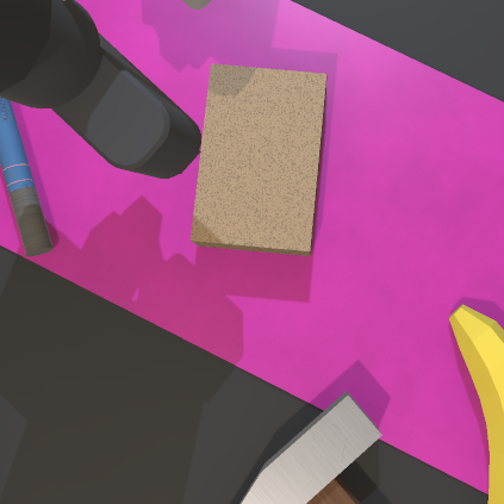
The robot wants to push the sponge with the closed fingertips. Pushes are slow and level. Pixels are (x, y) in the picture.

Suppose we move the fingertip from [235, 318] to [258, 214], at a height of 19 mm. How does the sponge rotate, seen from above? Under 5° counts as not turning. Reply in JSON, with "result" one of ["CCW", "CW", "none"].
{"result": "none"}
